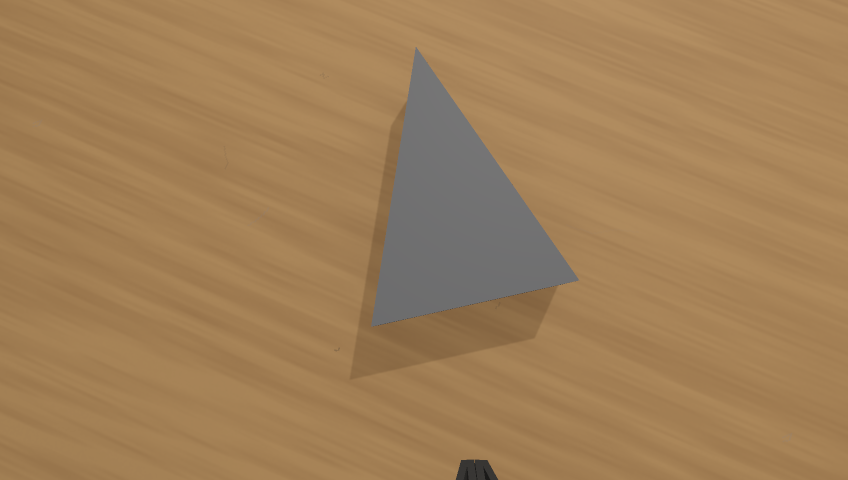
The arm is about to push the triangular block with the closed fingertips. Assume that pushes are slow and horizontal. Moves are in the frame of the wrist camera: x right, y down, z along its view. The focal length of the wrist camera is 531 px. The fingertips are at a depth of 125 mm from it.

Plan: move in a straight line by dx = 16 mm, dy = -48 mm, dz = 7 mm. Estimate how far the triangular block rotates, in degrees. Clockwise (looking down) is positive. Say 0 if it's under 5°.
-15
